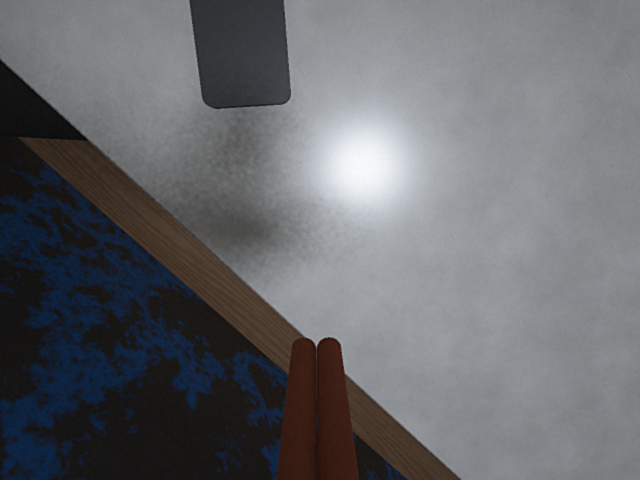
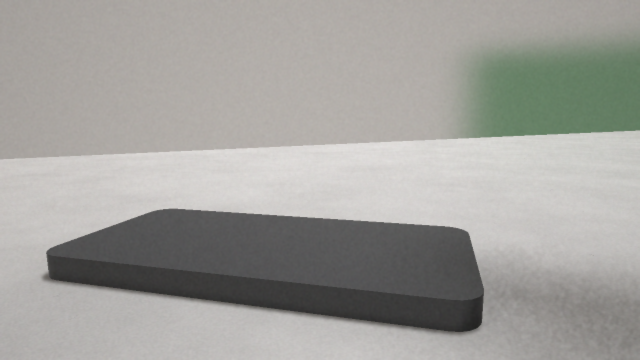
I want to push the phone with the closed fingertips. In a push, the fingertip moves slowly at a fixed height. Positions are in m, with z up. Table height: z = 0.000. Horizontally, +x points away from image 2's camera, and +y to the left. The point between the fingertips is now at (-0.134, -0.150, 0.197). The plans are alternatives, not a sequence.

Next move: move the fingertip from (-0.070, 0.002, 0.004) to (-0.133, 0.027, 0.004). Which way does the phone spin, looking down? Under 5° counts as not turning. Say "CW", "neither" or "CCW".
neither

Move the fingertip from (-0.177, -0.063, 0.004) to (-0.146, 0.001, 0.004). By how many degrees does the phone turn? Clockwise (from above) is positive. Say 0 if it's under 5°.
0

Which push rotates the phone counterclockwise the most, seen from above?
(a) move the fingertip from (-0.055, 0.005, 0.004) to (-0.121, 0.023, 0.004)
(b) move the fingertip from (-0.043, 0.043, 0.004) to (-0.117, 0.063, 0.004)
(b)

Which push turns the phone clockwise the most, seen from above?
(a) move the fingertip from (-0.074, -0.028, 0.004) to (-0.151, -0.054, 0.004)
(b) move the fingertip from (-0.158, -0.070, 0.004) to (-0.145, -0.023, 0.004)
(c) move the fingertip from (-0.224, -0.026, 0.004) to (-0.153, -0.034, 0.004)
(a)

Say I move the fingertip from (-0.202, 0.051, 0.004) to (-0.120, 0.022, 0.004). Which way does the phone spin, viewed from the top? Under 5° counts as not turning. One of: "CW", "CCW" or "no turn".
no turn

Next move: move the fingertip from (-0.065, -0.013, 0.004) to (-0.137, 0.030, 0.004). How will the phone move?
It slides along with almost no turn.
